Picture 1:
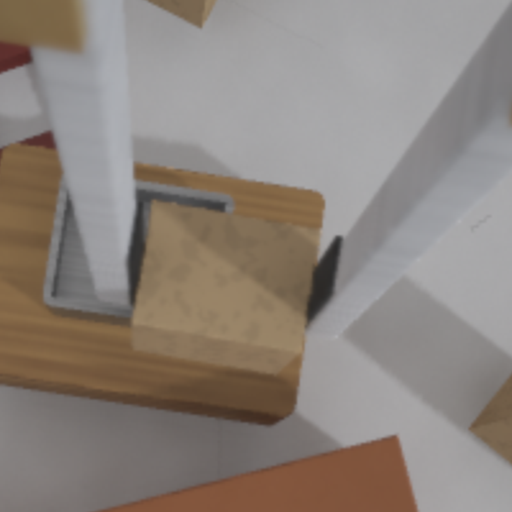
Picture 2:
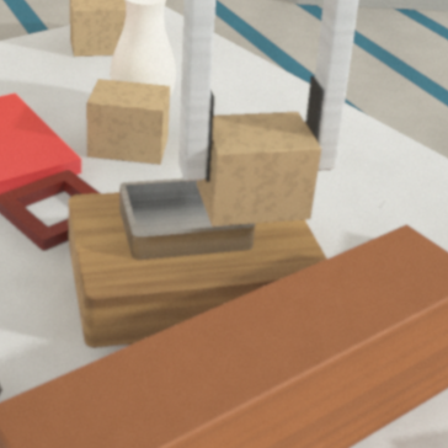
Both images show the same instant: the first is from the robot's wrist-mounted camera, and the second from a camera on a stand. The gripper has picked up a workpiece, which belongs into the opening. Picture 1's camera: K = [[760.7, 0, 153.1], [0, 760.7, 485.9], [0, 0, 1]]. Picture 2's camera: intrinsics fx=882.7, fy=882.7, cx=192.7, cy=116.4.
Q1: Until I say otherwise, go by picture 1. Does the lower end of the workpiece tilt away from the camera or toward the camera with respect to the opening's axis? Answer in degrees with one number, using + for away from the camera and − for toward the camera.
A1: 1
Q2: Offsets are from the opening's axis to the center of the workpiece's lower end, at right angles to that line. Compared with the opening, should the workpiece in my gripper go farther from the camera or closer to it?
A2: It should go farther from the camera.
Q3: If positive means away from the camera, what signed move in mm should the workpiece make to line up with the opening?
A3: +12.1 mm
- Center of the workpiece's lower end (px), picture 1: (213, 310)
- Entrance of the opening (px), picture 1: (138, 249)
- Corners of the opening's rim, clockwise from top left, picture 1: (69, 178), (226, 202), (208, 321), (50, 297)
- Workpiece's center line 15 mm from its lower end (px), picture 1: (221, 289)
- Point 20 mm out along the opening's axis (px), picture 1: (138, 211)
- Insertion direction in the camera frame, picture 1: [-0.02, 0.03, 1.00]
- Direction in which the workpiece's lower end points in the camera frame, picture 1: [-0.02, 0.01, 1.00]
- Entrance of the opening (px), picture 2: (185, 203)
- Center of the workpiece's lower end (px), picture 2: (252, 202)
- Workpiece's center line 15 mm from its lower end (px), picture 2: (257, 157)
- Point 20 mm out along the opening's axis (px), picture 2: (189, 146)
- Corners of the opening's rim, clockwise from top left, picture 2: (125, 185), (228, 177), (249, 223), (138, 233)
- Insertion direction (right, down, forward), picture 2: [-0.06, 0.88, 0.47]
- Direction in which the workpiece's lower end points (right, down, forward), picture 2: [-0.06, 0.87, 0.49]
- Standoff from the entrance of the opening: 7.3 mm
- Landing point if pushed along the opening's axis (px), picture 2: (250, 222)
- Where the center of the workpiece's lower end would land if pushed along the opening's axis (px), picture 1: (209, 319)
